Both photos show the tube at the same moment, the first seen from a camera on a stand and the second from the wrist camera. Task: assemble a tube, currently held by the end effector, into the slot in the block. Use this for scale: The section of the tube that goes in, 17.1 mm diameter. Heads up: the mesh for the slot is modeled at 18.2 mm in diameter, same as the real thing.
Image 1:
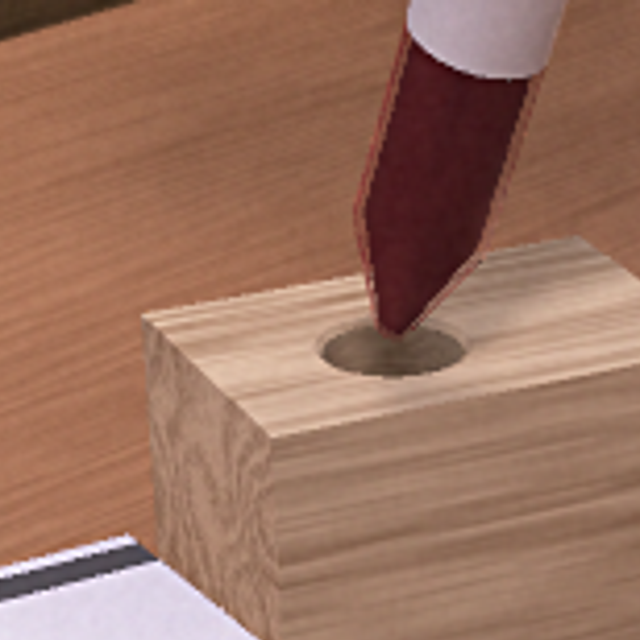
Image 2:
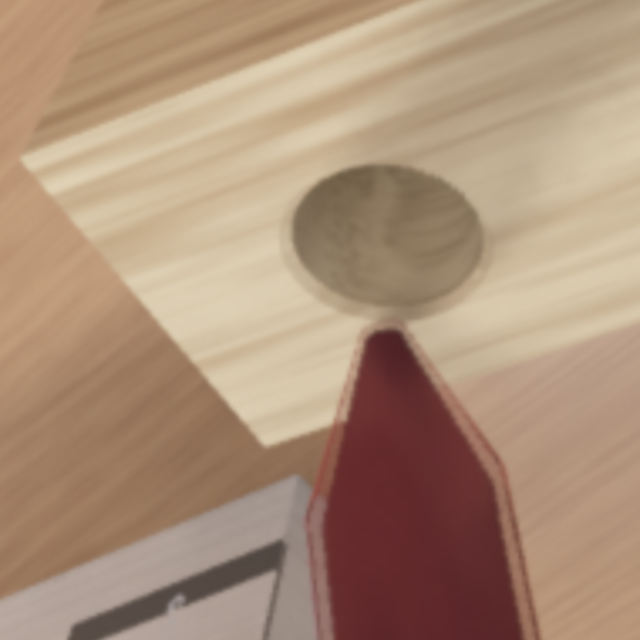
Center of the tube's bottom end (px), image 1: [391, 329]
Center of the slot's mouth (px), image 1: [393, 345]
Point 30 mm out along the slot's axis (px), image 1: [387, 117]
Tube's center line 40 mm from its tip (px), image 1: [471, 58]
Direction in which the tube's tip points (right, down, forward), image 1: [-0.29, 0.67, 0.68]
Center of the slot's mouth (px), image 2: [386, 245]
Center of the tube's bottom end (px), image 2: [382, 331]
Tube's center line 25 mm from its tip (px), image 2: [426, 619]
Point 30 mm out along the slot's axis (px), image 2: [330, 548]
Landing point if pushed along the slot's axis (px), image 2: [389, 292]
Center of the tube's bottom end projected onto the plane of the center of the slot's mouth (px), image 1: [392, 364]

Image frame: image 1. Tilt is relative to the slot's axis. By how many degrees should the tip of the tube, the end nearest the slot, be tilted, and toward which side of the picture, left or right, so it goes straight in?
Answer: 15° to the right

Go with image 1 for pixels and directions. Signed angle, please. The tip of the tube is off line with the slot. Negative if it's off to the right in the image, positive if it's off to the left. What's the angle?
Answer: 15°

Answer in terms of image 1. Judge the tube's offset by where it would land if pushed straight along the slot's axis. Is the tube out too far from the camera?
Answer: No

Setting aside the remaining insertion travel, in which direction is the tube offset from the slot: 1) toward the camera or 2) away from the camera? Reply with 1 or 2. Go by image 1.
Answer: 1

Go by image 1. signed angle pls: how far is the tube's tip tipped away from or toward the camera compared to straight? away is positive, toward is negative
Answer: +13°

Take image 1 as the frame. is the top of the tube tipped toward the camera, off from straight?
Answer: yes

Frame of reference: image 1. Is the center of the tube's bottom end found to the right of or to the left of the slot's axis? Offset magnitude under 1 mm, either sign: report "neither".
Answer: neither

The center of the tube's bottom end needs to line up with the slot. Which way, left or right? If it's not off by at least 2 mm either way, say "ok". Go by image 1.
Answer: ok

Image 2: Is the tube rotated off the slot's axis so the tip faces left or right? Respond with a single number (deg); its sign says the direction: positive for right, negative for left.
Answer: -17

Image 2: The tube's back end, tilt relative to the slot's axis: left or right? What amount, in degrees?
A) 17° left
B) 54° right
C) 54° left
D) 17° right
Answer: D
